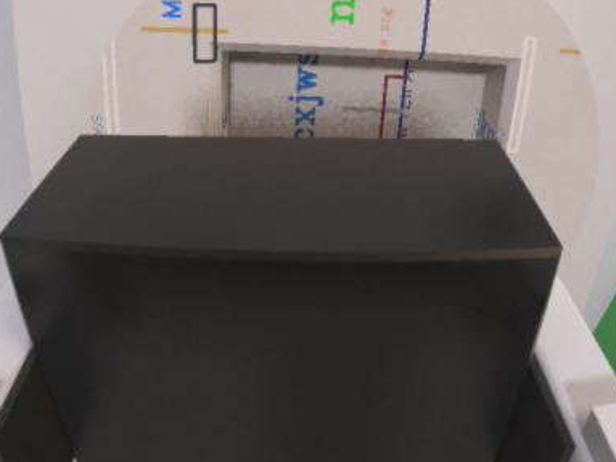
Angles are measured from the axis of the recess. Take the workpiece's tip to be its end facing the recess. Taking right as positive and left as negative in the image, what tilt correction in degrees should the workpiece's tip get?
-2°
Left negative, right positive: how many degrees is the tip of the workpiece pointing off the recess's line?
2°
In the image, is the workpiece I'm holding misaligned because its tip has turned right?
Yes
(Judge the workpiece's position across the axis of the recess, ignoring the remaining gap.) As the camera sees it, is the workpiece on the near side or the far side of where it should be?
the near side
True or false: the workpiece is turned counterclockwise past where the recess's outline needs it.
True
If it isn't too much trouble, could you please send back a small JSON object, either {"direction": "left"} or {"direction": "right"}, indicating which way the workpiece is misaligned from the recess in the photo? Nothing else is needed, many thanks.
{"direction": "left"}
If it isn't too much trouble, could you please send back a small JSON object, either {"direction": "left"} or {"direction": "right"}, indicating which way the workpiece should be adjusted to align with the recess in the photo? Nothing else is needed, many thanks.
{"direction": "right"}
